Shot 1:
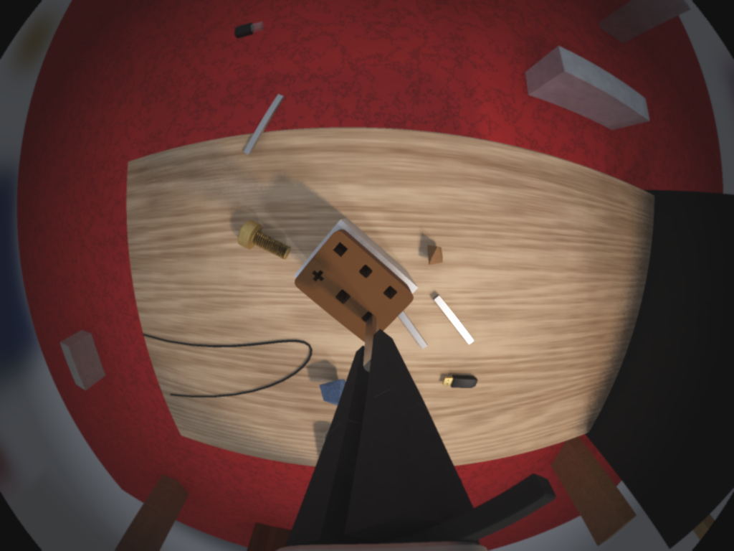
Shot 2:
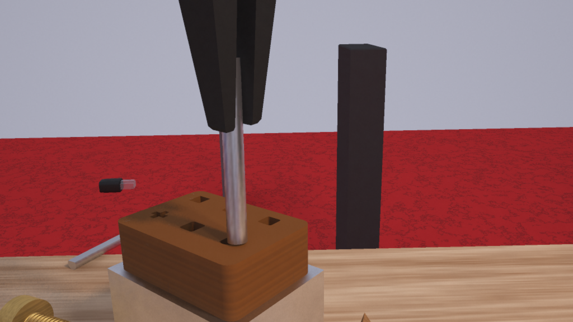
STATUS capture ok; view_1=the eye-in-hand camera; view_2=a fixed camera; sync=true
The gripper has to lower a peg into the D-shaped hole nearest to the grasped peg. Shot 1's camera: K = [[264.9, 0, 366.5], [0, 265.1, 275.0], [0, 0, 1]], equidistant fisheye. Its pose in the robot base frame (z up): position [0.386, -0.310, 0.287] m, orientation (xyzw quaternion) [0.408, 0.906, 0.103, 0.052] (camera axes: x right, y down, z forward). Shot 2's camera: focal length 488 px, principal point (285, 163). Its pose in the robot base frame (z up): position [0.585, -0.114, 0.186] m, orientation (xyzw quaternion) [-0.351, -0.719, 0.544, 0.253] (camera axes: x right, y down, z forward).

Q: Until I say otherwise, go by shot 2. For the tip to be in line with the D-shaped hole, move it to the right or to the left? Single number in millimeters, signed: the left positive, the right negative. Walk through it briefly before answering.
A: Tip at (237, 241), D-shaped hole at (229, 239)
Gap along the axis ≈ 0.6 mm
Pushed straight in, it lands at (237, 242)
Its miss has a component of 7.4 px to the right
Scale that way ≈ 2.28 px/mm
Offset = 7.4 / 2.28 = 3.2 mm
Final answer: 3.2
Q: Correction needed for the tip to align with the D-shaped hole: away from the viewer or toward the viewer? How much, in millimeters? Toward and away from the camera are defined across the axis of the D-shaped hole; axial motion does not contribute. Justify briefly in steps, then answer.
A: Shot 2: tip at (237, 241), D-shaped hole at (229, 239)
Shot 1: tip at (371, 320), D-shaped hole at (367, 316)
Let g be the gap along the axis, d the offset away from shot 2's camera, and s the offset to the right in shot 2
s ≈ 3.3 mm
In shot 2 it looks -0.8 mm out along the axis: 0.91 g + 0.42 d = -0.8
In shot 1 it looks 2.9 mm out along the axis: 0.38 g - 0.92 d - 0.09 s = 2.9
Solving: g = 0.6 mm, d = -3.2 mm
Final answer: Away, 3.2 mm
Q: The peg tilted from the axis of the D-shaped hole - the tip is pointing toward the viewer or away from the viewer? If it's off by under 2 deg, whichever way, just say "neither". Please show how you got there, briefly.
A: If it were straight, the peg would be seen about 65° from end-on
It's seen about 71° from end-on
Its back end leans 71 - 65 = 6° away from the viewer, so its tip points toward the viewer
Final answer: Toward
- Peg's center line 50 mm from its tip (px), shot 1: (371, 344)
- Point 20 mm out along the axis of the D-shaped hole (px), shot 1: (366, 327)
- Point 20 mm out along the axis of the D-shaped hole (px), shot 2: (227, 197)
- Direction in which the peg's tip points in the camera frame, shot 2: [0.03, 0.98, 0.17]
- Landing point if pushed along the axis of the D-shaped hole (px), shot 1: (371, 320)
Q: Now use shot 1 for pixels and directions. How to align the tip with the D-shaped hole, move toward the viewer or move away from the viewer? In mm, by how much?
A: Toward, 2.9 mm
